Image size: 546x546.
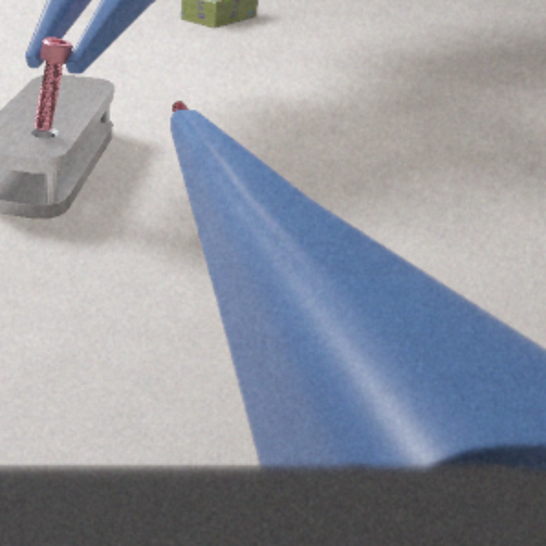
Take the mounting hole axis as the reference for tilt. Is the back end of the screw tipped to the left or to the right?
right
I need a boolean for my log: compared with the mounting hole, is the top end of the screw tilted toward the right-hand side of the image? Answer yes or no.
yes
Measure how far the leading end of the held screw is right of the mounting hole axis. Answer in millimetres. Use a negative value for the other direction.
-1
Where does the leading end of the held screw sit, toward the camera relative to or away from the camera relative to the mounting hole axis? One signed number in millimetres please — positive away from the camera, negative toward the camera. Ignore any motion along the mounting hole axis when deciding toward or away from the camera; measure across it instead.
-3
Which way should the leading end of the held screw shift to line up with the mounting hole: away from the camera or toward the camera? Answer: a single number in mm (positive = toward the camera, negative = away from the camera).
-3
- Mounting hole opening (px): [44, 132]
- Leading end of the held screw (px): [42, 127]
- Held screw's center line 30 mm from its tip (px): [55, 59]
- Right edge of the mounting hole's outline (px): [55, 132]
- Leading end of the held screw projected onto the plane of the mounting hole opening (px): [42, 136]
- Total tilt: 11°
